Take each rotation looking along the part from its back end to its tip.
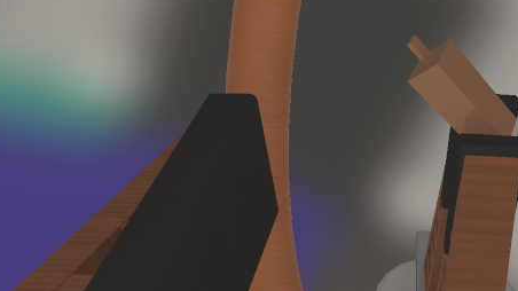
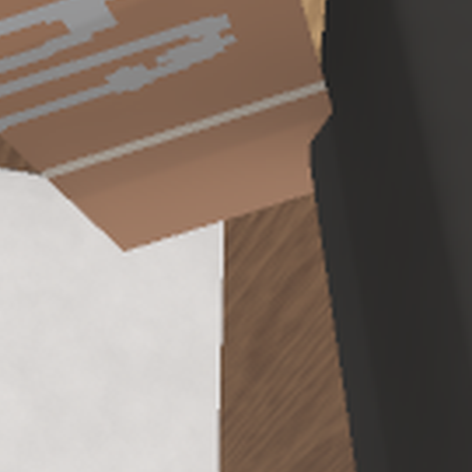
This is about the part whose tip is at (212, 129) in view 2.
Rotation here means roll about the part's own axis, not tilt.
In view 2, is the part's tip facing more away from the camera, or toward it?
Away
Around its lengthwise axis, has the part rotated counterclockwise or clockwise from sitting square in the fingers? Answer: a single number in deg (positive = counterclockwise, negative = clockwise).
18
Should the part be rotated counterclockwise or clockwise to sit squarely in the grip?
Clockwise
